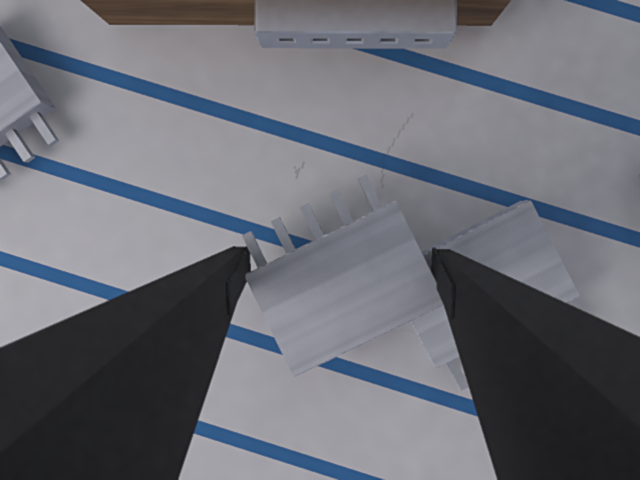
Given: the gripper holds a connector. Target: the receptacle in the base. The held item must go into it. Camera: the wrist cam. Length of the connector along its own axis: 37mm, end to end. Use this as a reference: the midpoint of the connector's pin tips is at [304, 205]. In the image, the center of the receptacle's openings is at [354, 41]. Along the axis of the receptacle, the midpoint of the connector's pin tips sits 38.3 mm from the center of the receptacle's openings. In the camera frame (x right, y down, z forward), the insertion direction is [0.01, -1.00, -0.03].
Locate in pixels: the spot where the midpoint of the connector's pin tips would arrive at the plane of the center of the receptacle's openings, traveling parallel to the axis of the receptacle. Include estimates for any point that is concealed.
[305, 49]
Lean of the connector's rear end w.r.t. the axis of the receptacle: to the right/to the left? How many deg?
27 degrees right
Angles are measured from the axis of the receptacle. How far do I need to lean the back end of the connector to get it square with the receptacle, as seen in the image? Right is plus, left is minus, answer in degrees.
-27°
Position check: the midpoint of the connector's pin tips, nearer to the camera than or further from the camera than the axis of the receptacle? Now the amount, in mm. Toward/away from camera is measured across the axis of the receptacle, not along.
8.2 mm further
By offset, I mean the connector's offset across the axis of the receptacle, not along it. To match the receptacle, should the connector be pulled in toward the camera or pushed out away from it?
Pulled in
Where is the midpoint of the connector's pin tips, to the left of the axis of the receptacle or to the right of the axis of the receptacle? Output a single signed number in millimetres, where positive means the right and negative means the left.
-11.6
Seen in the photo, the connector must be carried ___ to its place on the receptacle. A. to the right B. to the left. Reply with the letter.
A
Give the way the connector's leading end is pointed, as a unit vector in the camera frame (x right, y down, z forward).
[-0.44, -0.90, 0.00]
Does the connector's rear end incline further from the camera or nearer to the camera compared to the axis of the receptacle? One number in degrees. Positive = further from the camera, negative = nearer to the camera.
-2
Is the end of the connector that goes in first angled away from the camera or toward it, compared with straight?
away
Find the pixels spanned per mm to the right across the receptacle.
4.3
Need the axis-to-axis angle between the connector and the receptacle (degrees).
27
